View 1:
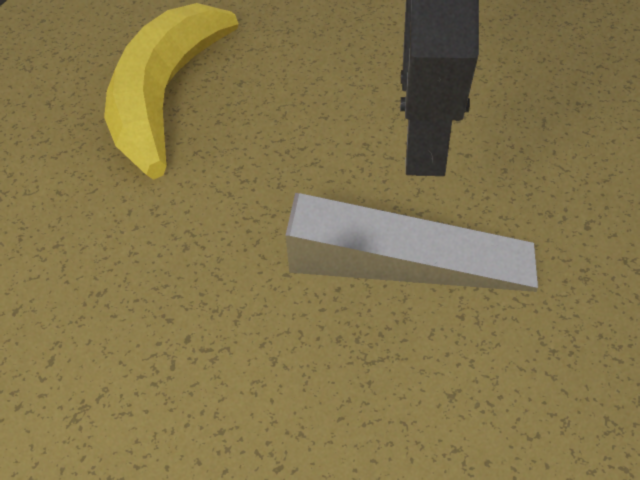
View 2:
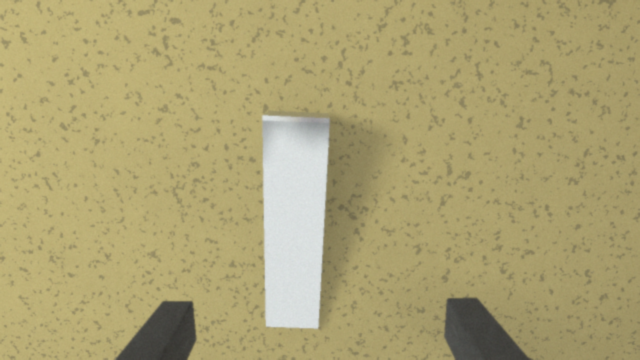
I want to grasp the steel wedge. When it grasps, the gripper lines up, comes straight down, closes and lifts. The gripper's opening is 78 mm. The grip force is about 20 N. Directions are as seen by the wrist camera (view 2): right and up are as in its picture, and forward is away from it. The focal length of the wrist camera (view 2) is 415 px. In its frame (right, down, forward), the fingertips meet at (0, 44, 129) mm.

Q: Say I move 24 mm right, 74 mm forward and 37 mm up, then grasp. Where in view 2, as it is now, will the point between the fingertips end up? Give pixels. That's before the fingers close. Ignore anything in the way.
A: (368, 194)

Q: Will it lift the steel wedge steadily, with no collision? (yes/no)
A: no

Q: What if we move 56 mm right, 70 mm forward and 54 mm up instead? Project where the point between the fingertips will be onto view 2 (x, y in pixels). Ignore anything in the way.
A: (436, 158)

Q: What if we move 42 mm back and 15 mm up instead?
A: (320, 316)

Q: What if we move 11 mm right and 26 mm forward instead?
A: (350, 296)

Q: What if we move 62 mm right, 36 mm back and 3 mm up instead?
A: (596, 358)
